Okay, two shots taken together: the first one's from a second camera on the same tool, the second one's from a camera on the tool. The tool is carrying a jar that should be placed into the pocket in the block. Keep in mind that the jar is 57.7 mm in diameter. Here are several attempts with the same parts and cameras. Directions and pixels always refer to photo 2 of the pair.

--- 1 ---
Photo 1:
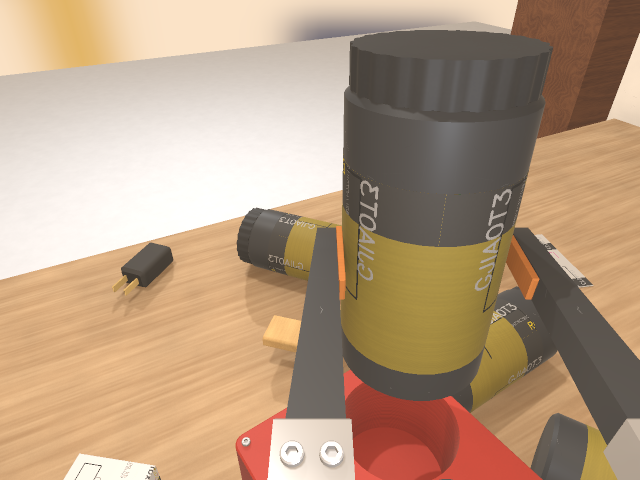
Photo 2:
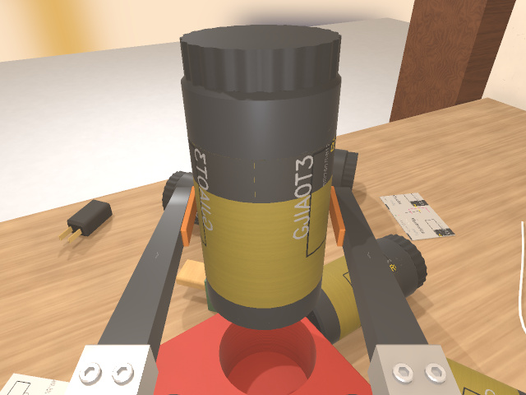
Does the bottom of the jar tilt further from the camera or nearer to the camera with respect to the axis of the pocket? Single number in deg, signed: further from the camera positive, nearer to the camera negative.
-4
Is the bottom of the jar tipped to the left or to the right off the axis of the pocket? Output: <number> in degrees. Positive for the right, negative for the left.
+1
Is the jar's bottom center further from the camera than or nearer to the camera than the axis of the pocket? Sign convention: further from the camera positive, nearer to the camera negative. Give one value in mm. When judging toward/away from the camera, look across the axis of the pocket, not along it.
-1.5
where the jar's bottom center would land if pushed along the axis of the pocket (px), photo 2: [264, 351]

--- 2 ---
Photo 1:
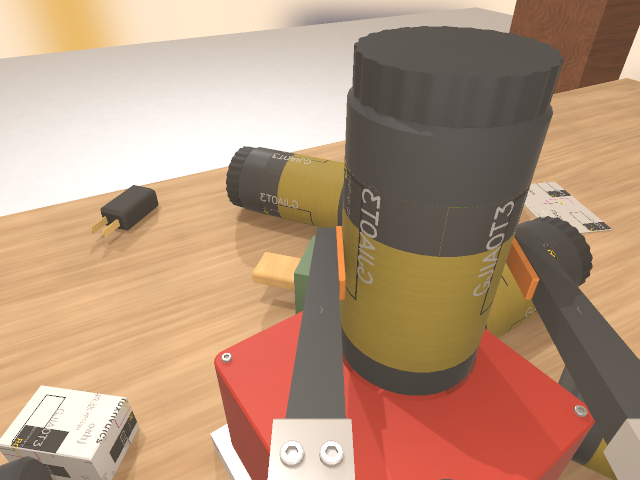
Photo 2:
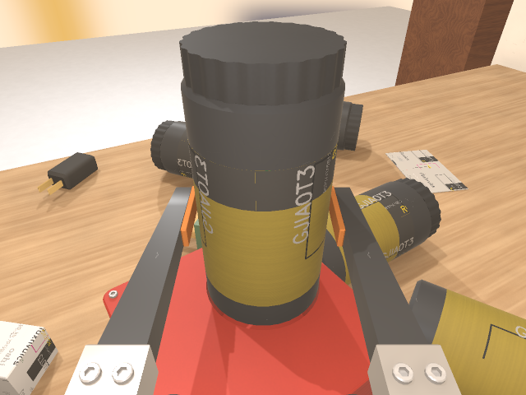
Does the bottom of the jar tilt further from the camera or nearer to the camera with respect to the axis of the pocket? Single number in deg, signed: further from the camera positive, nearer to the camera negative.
0
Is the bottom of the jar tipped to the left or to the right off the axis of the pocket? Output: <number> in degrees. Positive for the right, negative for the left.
0
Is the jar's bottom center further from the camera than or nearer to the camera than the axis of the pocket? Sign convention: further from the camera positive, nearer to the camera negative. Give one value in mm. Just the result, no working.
+0.1
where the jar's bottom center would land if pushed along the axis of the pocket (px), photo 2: [262, 280]

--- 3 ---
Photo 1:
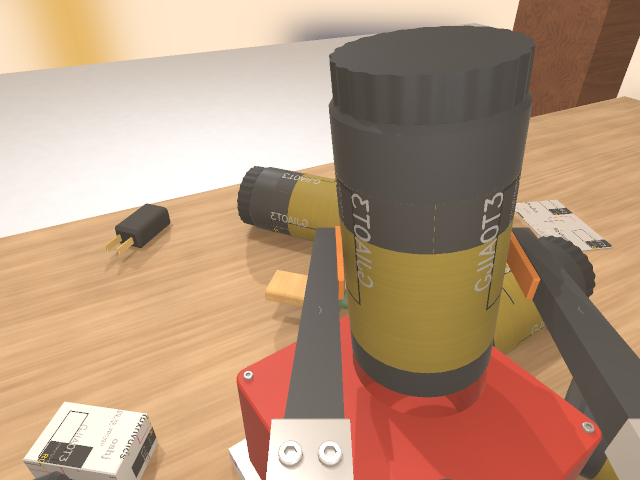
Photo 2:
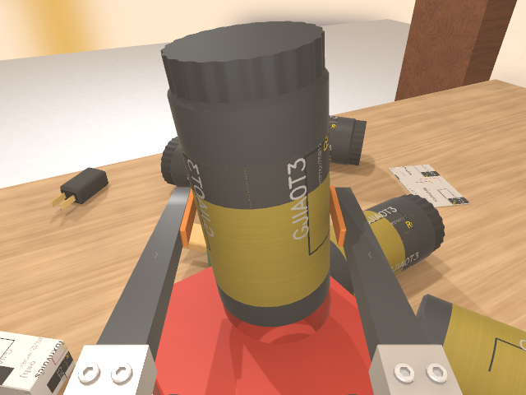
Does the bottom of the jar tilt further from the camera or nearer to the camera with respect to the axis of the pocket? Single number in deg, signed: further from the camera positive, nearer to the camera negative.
0
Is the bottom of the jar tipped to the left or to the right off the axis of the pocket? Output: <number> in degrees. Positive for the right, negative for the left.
+6
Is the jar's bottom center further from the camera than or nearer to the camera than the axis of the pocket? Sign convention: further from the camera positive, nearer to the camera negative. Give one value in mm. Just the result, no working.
-2.8
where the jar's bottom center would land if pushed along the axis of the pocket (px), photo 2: [273, 299]
